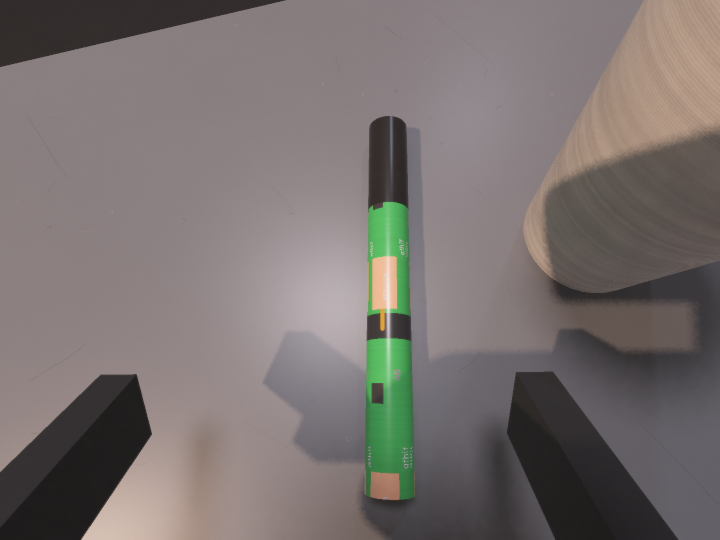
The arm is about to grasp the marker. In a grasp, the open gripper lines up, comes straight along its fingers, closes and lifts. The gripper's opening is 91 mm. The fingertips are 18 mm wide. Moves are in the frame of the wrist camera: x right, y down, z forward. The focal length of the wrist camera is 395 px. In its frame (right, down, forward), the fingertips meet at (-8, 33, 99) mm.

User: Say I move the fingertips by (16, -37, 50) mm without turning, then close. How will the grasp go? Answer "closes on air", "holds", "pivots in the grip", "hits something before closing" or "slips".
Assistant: holds
